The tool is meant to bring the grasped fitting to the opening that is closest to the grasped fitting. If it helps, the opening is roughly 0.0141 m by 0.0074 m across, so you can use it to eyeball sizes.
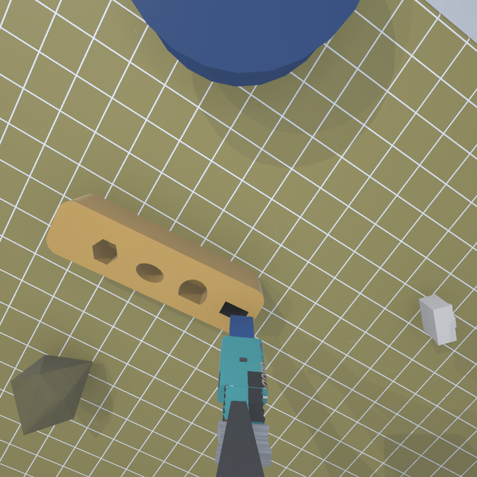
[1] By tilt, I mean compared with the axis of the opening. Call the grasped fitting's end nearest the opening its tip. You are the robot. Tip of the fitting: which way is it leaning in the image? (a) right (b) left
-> a
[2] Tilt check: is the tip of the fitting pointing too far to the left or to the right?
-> right
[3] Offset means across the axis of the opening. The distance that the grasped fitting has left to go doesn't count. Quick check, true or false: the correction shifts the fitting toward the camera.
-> True
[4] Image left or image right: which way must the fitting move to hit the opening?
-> Image left
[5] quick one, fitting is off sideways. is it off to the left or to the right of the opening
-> to the right
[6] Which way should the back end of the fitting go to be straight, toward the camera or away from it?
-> Toward the camera, by 2.6°.
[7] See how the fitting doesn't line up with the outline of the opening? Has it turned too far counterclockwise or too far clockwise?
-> counterclockwise
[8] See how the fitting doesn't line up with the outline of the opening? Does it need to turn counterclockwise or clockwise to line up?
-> clockwise
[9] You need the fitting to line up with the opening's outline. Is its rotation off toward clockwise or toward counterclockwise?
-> It's off toward counterclockwise.
